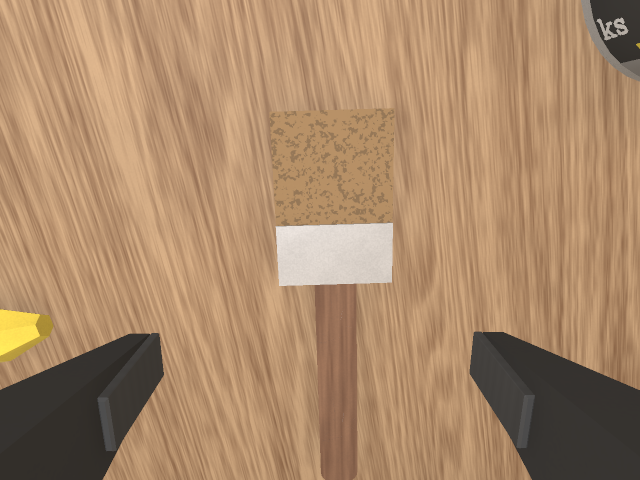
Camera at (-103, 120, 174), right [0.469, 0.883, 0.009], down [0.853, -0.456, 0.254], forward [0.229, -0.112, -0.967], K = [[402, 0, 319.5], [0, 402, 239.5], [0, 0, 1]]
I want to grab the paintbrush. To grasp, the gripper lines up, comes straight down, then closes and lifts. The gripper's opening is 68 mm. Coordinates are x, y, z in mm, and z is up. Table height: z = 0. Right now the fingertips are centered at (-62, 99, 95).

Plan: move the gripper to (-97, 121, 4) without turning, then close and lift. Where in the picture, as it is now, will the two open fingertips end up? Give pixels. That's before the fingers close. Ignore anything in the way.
(243, 148) and (408, 148)

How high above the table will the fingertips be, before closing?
4 mm

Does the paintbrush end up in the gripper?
Yes.
